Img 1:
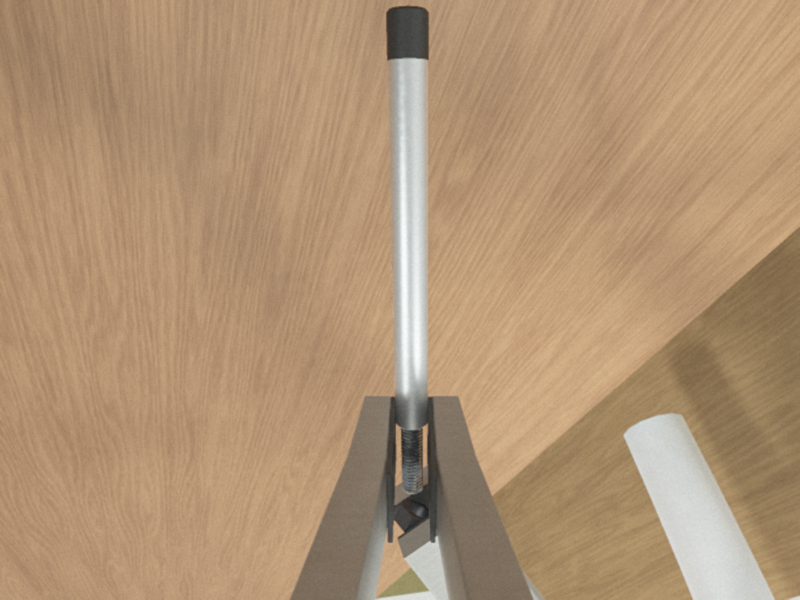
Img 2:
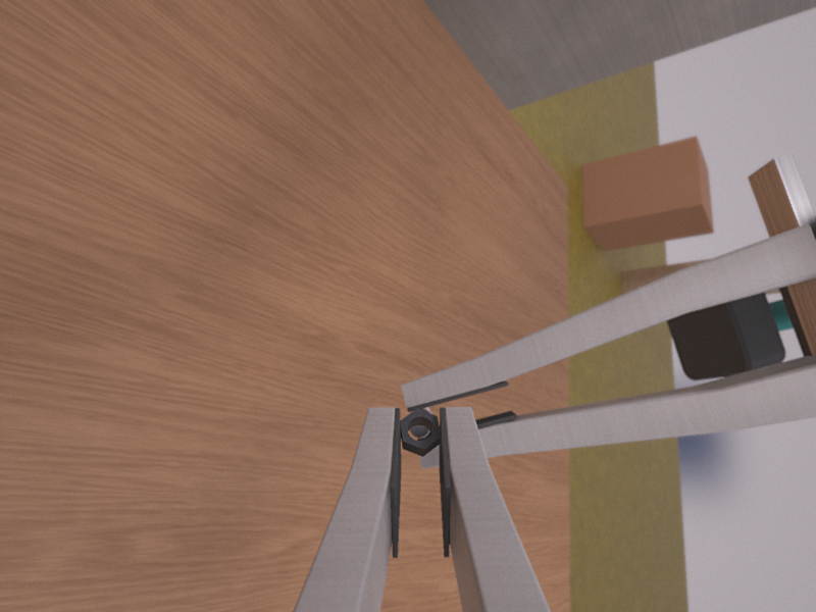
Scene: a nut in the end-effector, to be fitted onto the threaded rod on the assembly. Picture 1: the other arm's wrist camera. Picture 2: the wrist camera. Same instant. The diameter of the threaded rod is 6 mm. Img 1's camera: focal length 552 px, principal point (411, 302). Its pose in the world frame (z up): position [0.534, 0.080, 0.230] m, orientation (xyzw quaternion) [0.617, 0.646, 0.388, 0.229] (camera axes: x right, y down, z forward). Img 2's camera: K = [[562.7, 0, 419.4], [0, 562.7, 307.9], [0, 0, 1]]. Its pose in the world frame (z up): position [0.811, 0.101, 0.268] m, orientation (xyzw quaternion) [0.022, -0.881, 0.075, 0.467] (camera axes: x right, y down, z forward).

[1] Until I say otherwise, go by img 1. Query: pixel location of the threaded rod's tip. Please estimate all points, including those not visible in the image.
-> (412, 487)
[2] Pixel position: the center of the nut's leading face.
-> (419, 510)
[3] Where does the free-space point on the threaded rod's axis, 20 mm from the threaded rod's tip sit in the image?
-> (413, 547)
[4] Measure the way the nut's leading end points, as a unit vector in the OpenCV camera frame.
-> [0.44, -0.89, -0.11]
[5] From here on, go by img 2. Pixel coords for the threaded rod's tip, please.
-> (419, 427)
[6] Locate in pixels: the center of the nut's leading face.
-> (419, 436)
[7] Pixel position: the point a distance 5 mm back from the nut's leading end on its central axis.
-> (420, 428)
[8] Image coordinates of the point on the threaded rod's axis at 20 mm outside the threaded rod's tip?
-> (419, 433)
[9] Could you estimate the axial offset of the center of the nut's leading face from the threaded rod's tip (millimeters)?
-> 7.8 mm
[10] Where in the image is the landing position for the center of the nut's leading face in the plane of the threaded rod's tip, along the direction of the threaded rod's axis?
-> (419, 434)
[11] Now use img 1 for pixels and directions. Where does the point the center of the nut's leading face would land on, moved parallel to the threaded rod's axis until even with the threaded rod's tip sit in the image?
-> (418, 486)
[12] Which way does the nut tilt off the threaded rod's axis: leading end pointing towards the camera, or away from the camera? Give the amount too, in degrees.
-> away, 11°
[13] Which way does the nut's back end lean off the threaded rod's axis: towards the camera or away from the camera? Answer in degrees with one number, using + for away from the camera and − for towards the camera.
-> -11
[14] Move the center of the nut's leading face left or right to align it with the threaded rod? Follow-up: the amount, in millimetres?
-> left, 1.8 mm
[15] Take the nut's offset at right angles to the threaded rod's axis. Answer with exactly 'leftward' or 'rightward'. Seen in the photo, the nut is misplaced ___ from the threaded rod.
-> rightward
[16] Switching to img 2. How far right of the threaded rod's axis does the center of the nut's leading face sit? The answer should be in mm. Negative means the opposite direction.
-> 0.0
